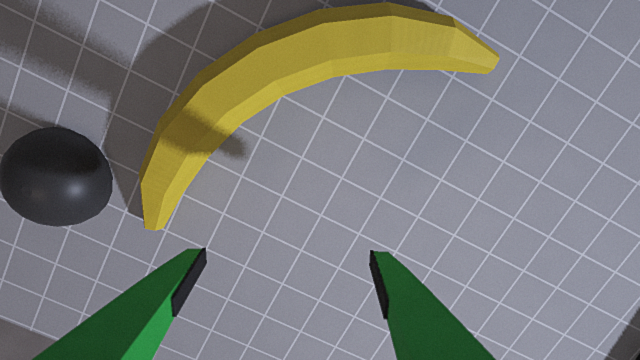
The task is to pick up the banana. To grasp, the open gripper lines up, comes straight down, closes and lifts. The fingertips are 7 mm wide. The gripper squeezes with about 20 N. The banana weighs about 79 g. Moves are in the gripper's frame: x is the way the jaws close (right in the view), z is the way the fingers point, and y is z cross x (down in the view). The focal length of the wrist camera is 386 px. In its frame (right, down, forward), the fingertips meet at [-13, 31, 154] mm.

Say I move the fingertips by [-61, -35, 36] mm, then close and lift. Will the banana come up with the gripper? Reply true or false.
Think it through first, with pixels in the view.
Open fingertips: [90, 147] and [231, 150]
Their height above the table: 14 mm
Way in: clear.
The fingers overlap it by 10 mm from their tips.
They meet a corner or a slope.
That's too steep for friction to hold.
Answer: false
